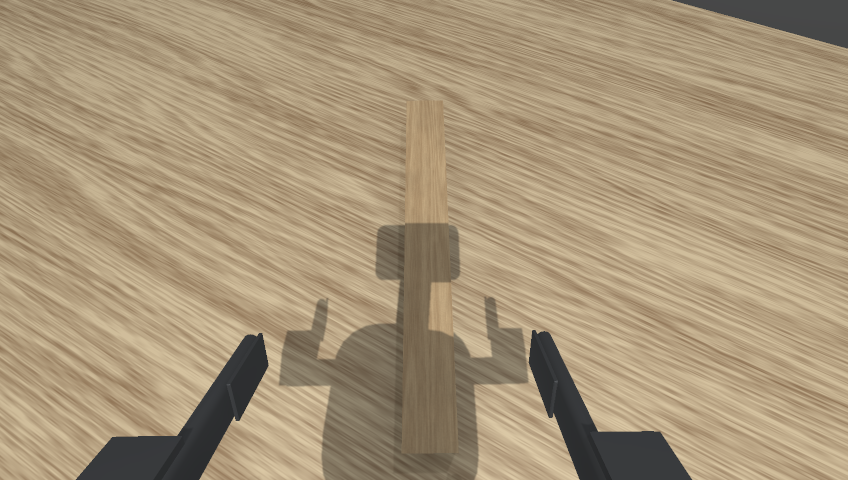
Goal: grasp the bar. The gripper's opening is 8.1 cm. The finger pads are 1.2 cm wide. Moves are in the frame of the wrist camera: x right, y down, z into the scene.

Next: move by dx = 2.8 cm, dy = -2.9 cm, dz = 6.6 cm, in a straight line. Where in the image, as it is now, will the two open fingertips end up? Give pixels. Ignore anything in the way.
[381, 249] and [553, 247]

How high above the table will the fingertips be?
4.7 cm

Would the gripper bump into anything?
No.

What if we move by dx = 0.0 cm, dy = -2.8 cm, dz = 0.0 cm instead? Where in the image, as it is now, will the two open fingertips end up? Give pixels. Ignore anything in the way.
[265, 258] and [530, 255]

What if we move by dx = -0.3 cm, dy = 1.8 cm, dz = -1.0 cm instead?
[240, 423] and [529, 420]
